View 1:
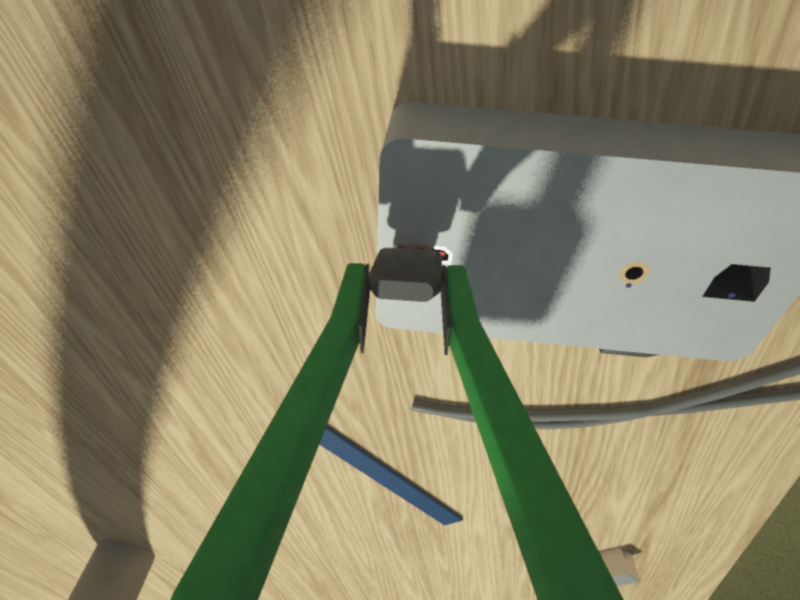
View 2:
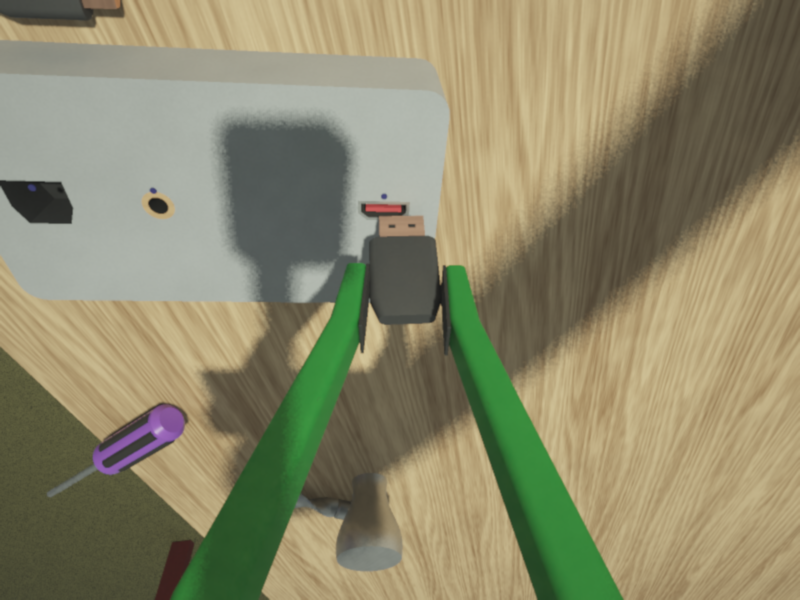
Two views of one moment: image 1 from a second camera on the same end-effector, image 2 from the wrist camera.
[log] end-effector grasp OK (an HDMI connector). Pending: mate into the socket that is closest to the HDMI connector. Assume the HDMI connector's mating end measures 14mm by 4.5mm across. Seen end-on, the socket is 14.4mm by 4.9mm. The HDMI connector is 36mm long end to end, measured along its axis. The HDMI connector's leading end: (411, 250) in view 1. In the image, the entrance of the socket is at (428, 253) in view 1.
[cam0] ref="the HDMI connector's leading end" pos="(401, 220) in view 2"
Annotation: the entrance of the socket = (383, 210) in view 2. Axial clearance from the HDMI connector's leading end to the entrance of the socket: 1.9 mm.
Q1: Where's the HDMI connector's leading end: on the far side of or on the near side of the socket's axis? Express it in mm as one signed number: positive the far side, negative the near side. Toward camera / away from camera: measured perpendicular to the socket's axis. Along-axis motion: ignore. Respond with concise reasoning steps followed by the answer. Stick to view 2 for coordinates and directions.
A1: View 2: leading end at (401, 220), socket at (383, 210)
View 1: leading end at (411, 250), socket at (428, 253)
Let g be the gap along the axis, d the offset away from view 2's camera, and s the offset to the right in view 2
s ≈ 5.4 mm
In view 2 it looks 3.0 mm out along the axis: 0.51 g + 0.86 d - 0.03 s = 3.0
In view 1 it looks -0.7 mm out along the axis: 0.59 g - 0.81 d + 0.05 s = -0.7
Solving: g = 1.9 mm, d = 2.6 mm
So: 2.6
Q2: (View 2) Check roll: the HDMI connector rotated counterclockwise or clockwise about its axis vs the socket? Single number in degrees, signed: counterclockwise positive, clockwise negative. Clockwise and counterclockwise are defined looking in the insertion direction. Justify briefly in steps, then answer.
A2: Across its leading end, its midline runs from (379, 220) to (422, 219)
Matched to the socket, that would run from (379, 219) to (422, 220)
So it's rolled about 2° counterclockwise
So: 2
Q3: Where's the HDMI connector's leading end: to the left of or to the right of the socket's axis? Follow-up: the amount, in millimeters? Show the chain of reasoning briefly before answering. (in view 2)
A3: Leading end at (401, 220), socket at (383, 210)
Gap along the axis ≈ 1.9 mm
Pushed straight in, it lands at (400, 216)
Its miss has a component of 16.8 px right
Scale that way ≈ 3.11 px/mm
Offset = 16.8 / 3.11 = 5.4 mm
So: right, 5.4 mm
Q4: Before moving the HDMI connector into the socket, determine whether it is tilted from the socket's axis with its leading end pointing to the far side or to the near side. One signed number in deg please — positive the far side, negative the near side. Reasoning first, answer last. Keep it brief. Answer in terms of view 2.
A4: If it were straight, the HDMI connector would be seen about 32° from end-on
It's seen about 50° from end-on
Its back end leans 50 - 32 = 18° to the far side, so its leading end points to the near side
So: -18
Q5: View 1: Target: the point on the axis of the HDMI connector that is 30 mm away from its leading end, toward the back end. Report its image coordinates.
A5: (404, 282)
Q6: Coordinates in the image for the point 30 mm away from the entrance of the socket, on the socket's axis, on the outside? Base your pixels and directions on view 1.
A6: (423, 313)
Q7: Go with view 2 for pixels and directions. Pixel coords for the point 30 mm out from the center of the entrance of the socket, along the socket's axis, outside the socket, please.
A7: (385, 268)
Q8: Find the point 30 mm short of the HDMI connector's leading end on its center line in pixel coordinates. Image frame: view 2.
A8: (406, 300)
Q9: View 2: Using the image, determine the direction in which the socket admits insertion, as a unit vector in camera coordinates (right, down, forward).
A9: [-0.04, -0.66, 0.75]
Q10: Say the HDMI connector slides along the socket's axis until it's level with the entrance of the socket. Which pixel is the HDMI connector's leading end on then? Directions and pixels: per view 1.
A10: (412, 247)
